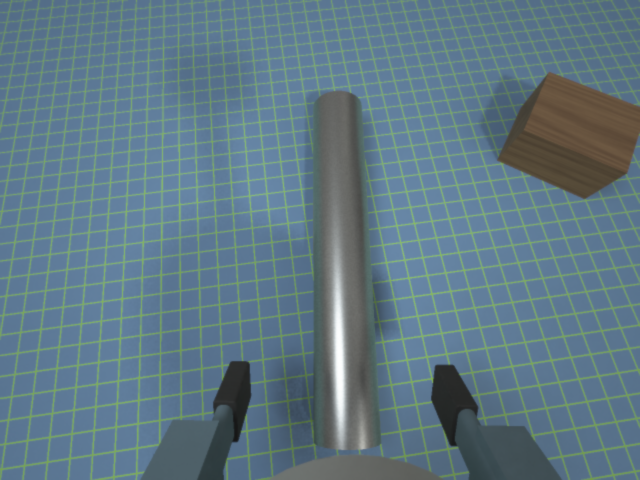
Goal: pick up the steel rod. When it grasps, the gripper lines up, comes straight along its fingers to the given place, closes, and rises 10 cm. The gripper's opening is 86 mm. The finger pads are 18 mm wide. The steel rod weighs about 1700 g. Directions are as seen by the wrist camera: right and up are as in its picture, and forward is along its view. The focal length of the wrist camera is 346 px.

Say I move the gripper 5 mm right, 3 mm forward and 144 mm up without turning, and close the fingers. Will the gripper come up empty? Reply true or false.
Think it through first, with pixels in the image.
Open fingertips: (262, 80) and (440, 82)
Their height above the table: 93 mm
Way in: clear.
Between the pads: nothing. They close 64 mm short of it.
Answer: true
